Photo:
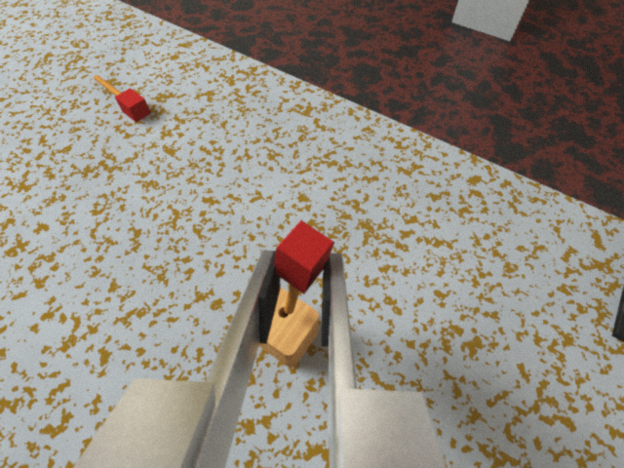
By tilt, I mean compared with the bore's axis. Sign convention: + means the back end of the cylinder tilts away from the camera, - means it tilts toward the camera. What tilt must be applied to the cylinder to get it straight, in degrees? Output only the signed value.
+2
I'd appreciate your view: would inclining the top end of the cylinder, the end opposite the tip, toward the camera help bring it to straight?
No
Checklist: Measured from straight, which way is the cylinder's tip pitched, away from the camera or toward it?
The tip is pitched 2° away from the camera.
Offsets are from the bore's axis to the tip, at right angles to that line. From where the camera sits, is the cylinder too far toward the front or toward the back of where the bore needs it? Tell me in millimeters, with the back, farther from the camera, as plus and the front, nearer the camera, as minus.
-2.3 mm
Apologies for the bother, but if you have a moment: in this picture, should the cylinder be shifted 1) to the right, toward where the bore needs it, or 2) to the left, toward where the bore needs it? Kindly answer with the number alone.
2
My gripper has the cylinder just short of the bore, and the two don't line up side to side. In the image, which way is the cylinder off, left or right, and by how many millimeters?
Right, 2.6 mm
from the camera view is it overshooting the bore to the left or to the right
to the right
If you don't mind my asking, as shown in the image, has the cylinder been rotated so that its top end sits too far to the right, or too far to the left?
Its top end sits 8° too far to the right.
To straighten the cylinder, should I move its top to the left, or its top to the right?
Top to the left
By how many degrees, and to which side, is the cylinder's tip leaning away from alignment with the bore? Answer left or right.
8 degrees, left
